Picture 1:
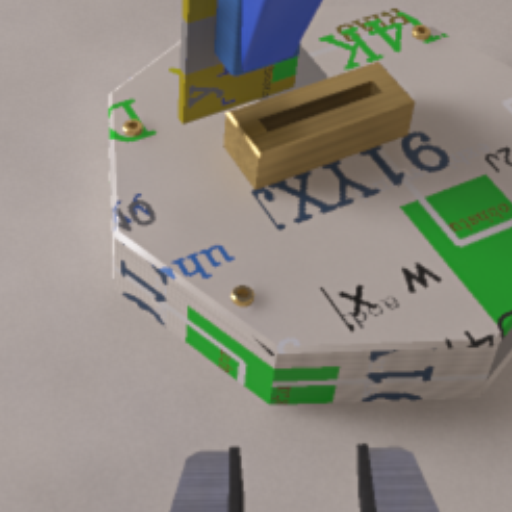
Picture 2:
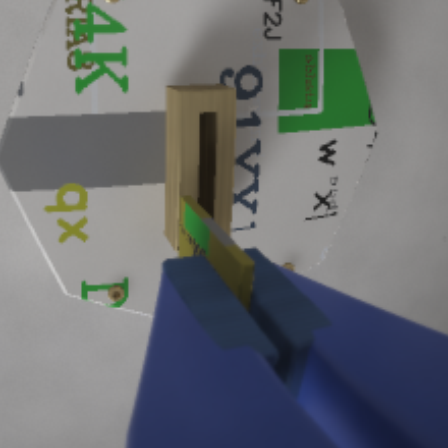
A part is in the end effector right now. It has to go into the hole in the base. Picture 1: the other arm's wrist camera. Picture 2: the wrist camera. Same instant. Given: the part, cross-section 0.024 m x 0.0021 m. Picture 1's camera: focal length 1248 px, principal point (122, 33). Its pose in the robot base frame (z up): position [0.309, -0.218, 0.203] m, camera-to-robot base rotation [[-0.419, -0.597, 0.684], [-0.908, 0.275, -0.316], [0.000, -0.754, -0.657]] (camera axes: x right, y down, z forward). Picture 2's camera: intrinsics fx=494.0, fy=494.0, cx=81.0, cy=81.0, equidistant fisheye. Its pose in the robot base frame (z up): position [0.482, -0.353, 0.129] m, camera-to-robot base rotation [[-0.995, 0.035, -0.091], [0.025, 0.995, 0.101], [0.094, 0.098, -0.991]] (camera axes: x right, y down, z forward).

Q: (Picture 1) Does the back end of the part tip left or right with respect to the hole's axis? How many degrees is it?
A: 0 degrees
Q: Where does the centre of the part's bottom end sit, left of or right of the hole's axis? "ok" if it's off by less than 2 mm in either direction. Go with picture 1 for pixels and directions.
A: Left
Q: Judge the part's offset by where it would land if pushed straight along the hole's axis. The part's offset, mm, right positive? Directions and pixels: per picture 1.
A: -15.9 mm
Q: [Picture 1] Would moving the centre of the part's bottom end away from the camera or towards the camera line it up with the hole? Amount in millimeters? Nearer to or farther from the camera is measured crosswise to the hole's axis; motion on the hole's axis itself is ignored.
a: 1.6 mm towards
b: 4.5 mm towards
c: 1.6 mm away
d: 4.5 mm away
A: d
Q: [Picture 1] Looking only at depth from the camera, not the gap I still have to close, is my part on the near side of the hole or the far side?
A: It's on the near side.
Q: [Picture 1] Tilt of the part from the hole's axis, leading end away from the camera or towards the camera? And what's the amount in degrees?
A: 0 degrees
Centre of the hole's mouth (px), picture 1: (321, 105)
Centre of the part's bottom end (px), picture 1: (236, 103)
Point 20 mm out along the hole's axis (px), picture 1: (332, 26)
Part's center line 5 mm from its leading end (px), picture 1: (238, 83)
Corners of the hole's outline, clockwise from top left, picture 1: (258, 119), (372, 80), (382, 92), (267, 131)
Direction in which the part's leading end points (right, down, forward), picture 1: [0.00, 0.75, 0.66]
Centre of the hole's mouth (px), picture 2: (207, 173)
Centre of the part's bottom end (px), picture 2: (183, 249)
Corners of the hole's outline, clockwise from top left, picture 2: (200, 112), (216, 111), (212, 229), (196, 231)
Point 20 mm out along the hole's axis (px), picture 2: (245, 205)
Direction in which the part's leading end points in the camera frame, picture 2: [-0.09, -0.10, 0.99]
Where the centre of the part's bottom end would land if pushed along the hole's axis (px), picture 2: (180, 244)
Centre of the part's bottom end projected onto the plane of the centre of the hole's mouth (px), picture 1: (236, 111)
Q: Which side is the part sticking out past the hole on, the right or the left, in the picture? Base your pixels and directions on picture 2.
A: left
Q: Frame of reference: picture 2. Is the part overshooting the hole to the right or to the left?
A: left
